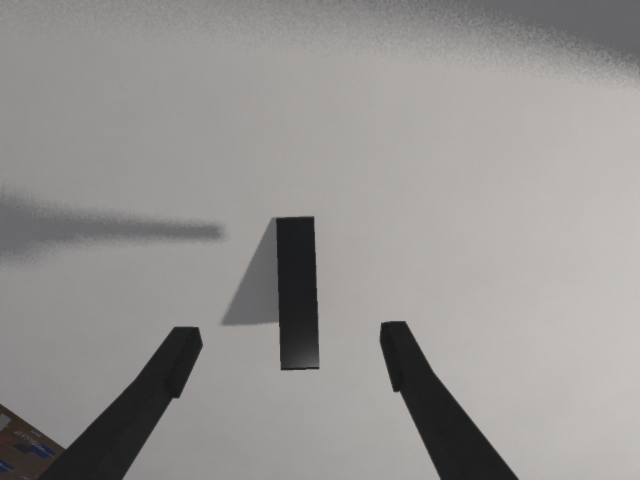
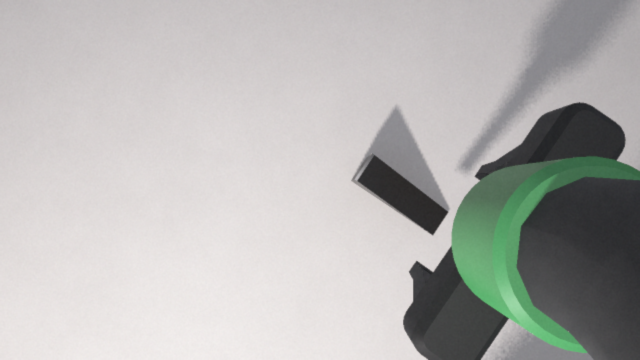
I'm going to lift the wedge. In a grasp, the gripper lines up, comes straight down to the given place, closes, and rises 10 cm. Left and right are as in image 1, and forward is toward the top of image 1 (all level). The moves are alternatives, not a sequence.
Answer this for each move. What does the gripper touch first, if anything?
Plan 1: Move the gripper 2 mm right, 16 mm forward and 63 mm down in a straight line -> Nothing
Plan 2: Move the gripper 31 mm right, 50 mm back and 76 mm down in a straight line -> The wedge
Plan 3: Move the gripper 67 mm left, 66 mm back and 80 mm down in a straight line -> The wedge
